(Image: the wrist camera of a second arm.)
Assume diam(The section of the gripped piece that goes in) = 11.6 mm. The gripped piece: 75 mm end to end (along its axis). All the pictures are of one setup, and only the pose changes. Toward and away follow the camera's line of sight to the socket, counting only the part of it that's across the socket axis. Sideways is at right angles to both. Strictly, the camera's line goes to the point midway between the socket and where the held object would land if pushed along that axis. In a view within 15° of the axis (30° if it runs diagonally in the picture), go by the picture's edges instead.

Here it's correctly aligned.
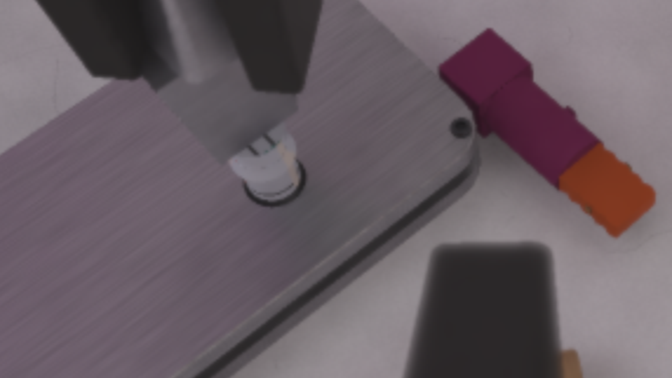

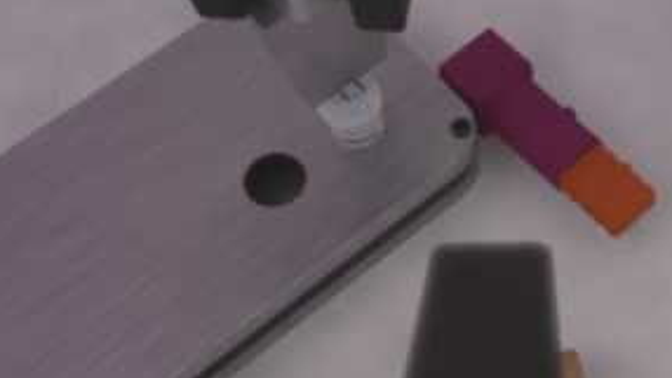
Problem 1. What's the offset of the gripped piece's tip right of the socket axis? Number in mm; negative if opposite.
21.0
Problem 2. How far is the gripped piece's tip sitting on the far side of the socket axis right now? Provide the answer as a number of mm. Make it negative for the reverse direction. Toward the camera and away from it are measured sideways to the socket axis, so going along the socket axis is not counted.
5.9

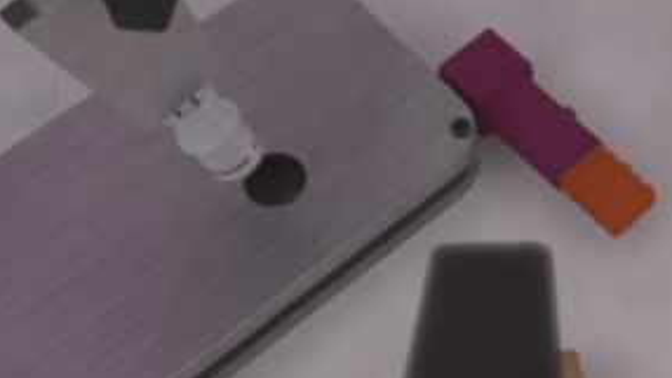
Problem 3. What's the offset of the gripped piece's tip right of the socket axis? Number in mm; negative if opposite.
-5.0
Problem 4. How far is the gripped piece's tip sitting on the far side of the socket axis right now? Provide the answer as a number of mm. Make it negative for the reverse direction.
-0.6

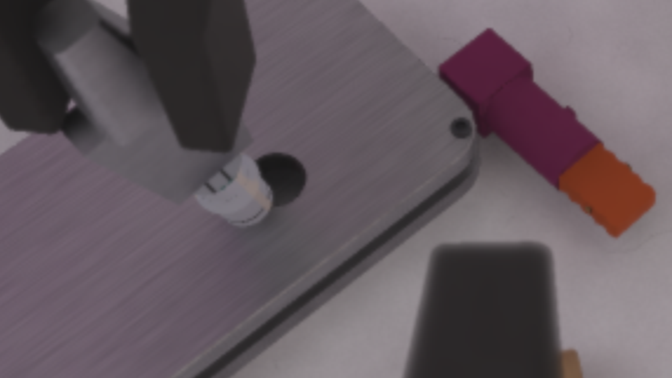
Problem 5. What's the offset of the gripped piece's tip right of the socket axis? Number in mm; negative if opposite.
-7.4
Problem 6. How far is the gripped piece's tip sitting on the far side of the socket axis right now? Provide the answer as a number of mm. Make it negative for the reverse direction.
-3.3

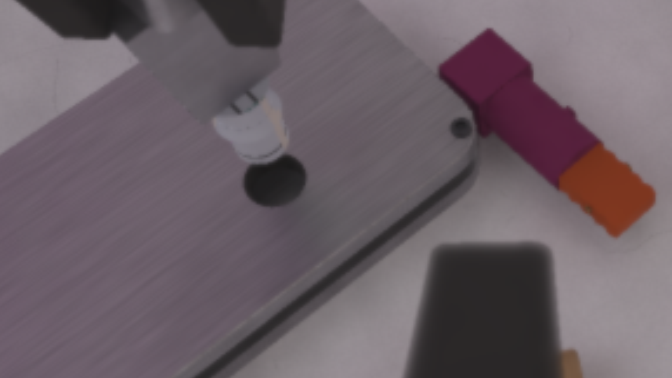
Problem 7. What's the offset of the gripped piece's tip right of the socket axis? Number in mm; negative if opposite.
1.0
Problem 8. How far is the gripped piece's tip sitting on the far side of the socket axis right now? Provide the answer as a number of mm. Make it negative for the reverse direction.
1.7

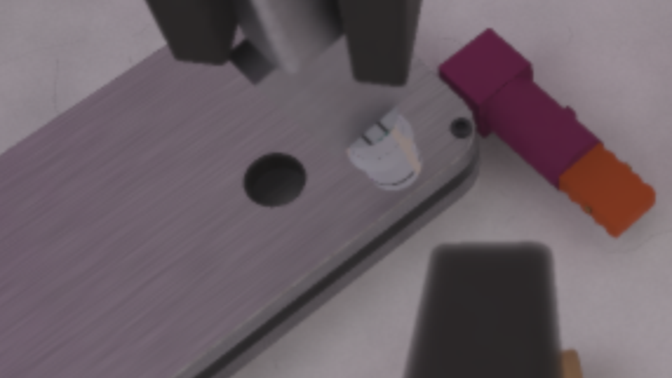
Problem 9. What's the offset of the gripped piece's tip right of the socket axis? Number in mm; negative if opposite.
25.0
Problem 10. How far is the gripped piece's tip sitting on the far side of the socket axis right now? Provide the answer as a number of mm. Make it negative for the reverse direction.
-12.8

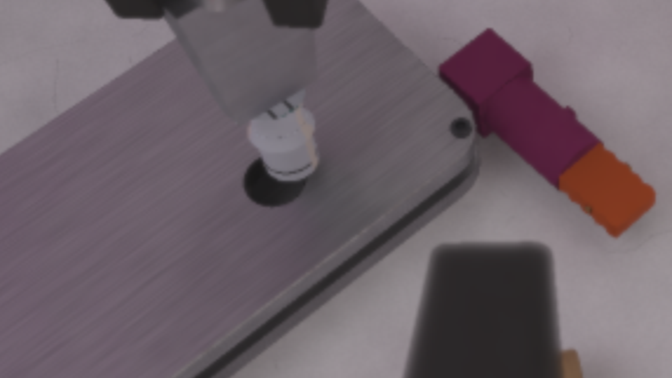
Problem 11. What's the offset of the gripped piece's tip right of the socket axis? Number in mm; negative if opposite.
5.1
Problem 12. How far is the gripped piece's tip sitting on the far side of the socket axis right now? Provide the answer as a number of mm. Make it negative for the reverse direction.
0.7

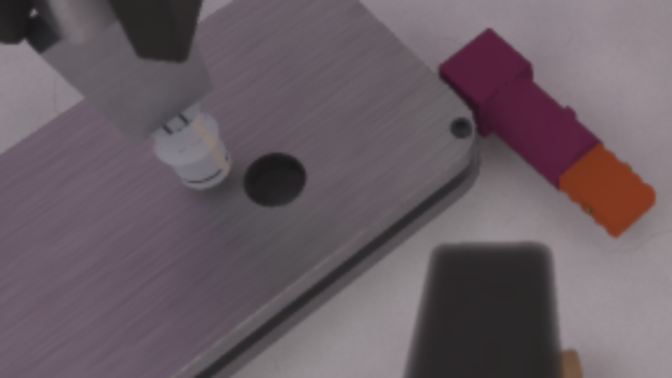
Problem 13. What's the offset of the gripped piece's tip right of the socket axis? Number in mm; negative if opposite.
-11.9
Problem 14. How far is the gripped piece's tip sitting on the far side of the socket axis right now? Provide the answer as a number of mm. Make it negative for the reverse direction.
8.4
